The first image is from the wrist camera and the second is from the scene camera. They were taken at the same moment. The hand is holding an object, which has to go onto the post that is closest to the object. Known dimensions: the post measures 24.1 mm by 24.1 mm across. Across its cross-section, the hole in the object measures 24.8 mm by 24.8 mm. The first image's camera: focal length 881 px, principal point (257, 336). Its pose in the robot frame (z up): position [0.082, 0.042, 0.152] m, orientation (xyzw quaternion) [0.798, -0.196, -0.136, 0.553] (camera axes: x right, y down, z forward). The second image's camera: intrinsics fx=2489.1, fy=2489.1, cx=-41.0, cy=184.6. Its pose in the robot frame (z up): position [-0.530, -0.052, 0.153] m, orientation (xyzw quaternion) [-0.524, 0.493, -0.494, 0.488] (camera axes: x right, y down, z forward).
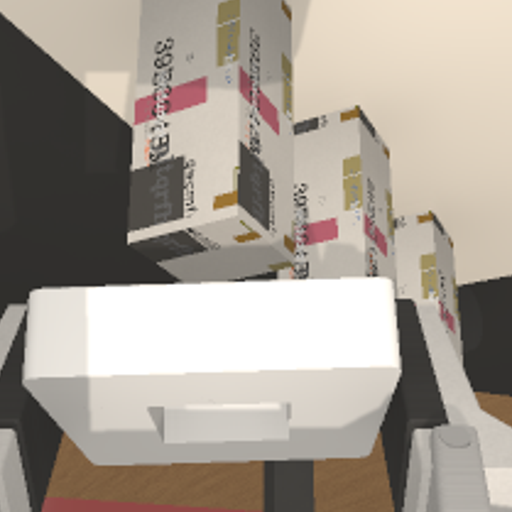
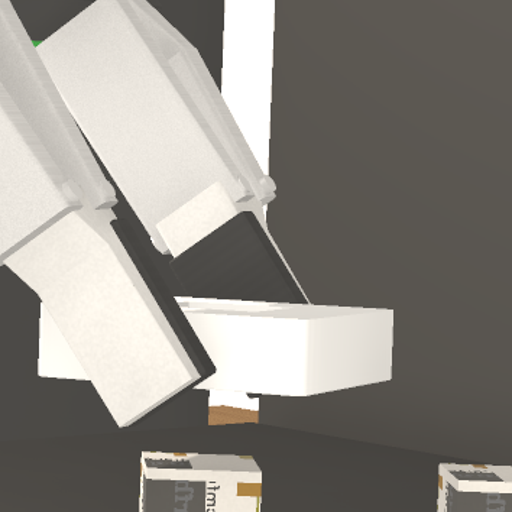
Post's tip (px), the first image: (213, 255)
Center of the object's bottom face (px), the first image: (221, 347)
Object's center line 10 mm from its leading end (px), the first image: (222, 397)
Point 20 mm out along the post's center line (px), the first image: (211, 351)
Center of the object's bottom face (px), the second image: (218, 377)
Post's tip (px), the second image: (200, 461)
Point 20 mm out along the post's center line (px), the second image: (204, 368)
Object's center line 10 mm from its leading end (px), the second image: (219, 331)
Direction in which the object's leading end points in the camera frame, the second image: [-0.04, 1.00, 0.01]
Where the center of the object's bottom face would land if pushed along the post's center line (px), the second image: (214, 462)
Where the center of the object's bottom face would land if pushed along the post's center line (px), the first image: (222, 261)

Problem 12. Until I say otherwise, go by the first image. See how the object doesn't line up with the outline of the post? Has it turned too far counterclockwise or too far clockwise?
clockwise

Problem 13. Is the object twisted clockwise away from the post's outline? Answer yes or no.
Yes

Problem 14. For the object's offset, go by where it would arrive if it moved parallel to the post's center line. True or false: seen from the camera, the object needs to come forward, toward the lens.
True

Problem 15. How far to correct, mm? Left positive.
1.9 mm

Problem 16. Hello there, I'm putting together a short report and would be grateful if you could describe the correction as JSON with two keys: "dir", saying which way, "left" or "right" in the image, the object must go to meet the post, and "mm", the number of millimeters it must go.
{"dir": "left", "mm": 1.9}

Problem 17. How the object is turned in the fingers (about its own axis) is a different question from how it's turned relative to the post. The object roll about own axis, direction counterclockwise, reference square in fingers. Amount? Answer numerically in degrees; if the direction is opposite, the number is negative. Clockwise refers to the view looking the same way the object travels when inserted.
2
